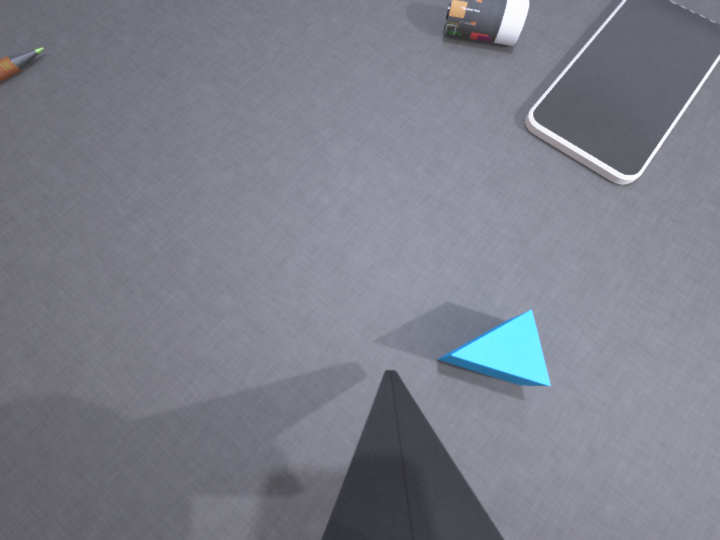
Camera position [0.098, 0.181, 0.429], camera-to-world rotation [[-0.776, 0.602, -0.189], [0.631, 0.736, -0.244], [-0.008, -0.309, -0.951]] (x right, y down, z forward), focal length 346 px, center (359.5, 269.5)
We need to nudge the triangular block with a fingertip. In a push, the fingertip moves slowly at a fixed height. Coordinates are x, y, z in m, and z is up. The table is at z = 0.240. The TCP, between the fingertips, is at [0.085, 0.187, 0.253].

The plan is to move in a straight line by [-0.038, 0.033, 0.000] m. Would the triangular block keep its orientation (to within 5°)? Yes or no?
Yes

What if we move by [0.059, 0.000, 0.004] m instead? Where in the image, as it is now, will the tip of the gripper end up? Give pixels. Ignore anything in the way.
[288, 464]

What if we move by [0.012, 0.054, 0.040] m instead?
[477, 530]
